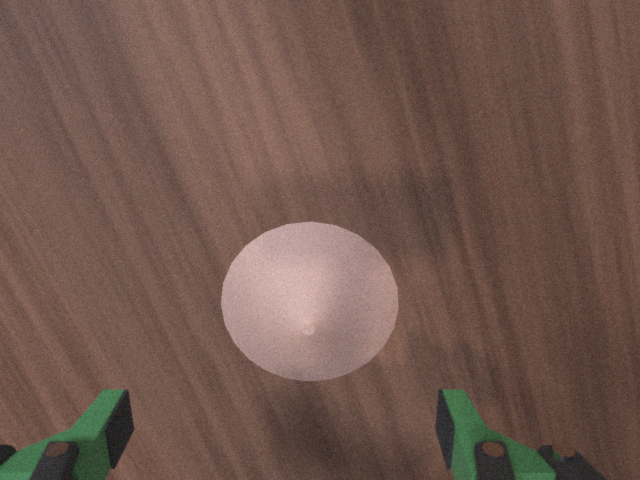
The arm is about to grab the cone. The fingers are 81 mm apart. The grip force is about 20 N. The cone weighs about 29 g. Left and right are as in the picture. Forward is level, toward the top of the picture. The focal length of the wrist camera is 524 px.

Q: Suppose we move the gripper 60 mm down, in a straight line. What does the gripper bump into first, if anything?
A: Nothing

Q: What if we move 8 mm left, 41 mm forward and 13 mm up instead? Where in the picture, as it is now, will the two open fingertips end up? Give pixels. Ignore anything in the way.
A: [49, 290] and [426, 290]

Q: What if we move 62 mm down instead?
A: [187, 302] and [402, 302]

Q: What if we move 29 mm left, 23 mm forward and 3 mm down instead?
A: [14, 327] and [328, 327]

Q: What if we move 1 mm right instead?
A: [134, 409] and [439, 409]

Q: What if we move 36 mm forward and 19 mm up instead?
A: [78, 324] and [469, 324]

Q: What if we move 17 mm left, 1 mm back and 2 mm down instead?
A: [72, 406] and [373, 407]

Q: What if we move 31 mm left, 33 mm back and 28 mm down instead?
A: [79, 436] and [318, 436]
